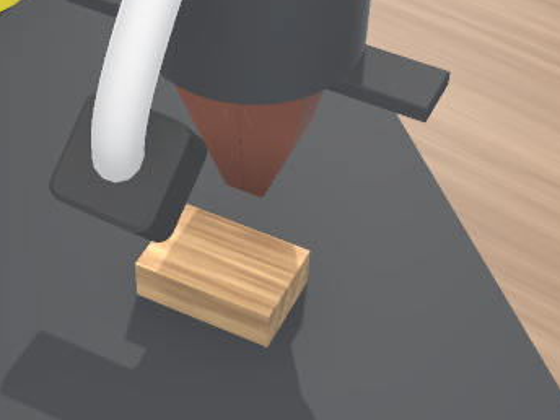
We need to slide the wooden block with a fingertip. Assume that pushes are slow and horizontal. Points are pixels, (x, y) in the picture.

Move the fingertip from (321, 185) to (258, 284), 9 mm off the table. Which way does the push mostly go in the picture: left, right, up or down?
down

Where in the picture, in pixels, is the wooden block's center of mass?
(223, 272)

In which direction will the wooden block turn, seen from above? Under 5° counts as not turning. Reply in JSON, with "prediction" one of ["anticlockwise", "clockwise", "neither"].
{"prediction": "clockwise"}
